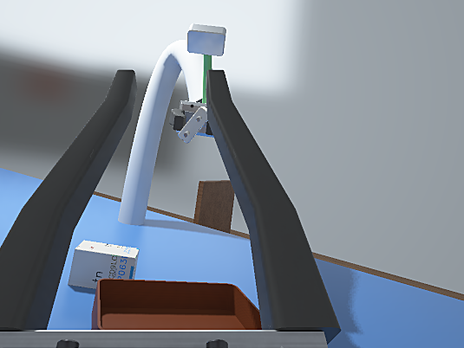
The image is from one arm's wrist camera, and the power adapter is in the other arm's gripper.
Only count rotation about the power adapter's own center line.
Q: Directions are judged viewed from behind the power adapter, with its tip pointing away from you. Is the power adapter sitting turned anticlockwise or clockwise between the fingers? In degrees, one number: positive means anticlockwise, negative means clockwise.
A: +32

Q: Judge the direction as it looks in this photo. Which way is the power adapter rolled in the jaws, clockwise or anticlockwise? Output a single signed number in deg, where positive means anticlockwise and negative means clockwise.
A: -32

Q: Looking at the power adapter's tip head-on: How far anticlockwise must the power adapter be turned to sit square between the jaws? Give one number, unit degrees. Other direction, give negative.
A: +32

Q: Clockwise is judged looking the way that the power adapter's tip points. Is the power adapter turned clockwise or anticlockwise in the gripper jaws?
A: anticlockwise
